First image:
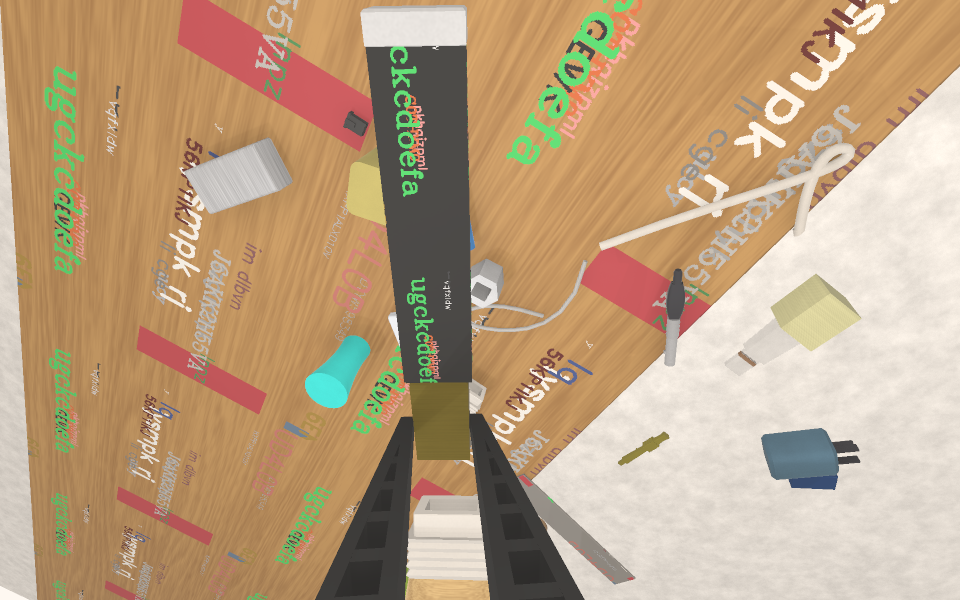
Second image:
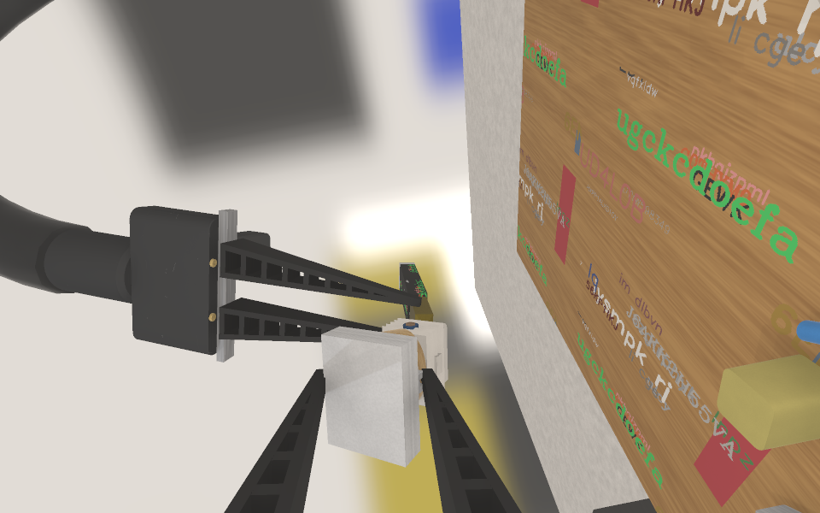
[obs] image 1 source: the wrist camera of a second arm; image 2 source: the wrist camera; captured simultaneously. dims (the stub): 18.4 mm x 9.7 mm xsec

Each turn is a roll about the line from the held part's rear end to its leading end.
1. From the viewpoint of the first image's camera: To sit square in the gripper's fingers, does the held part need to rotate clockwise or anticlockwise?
Anticlockwise
